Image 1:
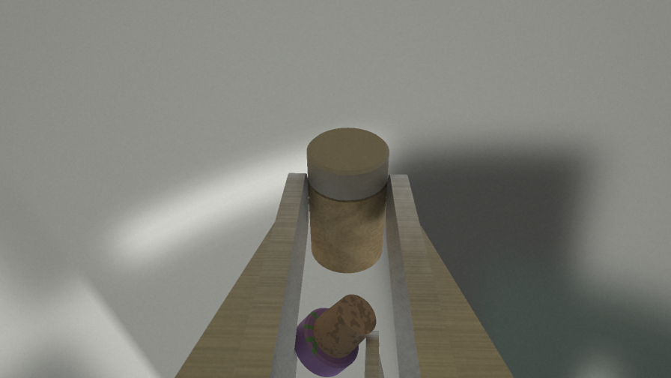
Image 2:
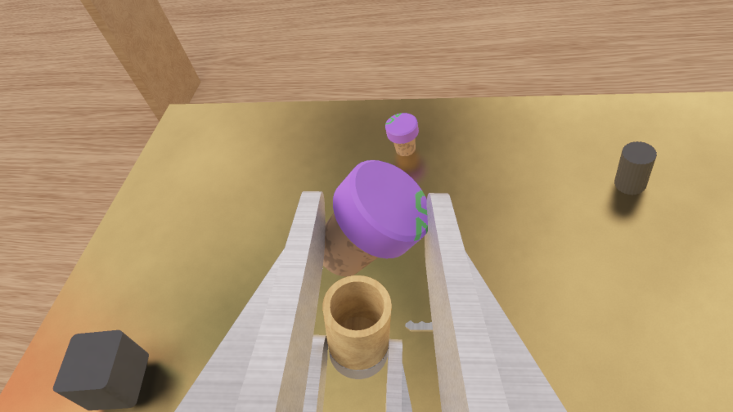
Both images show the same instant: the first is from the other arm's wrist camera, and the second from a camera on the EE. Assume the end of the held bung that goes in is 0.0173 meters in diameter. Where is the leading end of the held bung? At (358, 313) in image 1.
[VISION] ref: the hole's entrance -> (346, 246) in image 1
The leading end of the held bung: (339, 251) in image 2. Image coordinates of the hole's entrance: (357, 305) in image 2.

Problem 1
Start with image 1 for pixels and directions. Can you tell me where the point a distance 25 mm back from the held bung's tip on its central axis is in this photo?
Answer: (323, 344)

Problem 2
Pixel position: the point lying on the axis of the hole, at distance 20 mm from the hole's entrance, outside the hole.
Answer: (346, 288)

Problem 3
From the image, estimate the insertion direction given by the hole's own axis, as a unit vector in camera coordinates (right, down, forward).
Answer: [-0.01, -0.79, -0.62]

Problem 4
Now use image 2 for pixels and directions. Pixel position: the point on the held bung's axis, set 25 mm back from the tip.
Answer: (388, 202)

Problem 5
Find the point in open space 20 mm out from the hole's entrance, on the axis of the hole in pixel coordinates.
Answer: (355, 273)

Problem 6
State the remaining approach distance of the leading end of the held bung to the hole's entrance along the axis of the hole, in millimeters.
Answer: 32.7 mm

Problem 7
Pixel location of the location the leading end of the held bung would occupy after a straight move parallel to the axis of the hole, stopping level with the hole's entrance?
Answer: (343, 306)

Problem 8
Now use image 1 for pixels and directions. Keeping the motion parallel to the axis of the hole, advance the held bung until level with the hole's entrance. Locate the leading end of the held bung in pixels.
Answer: (360, 248)

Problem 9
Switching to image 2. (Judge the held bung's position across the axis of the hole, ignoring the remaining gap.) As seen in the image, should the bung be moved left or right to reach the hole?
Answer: Right

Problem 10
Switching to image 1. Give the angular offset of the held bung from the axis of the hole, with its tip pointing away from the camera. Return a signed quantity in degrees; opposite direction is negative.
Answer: -3

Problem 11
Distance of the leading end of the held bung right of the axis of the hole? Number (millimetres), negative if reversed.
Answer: 4.4

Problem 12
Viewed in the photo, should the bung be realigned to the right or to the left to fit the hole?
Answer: Left
